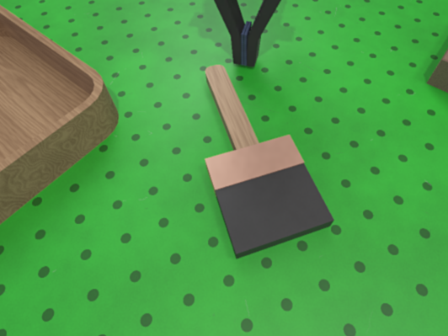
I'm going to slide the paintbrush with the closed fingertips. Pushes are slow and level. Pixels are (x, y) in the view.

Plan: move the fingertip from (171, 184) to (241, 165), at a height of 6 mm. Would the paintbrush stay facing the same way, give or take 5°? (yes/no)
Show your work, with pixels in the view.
In the view, it goes mostly right.
The center of mass is at (252, 161).
The push's line passes through the center of mass.
Pushing right, through the center of mass, slides it with almost no turn.
Answer: yes
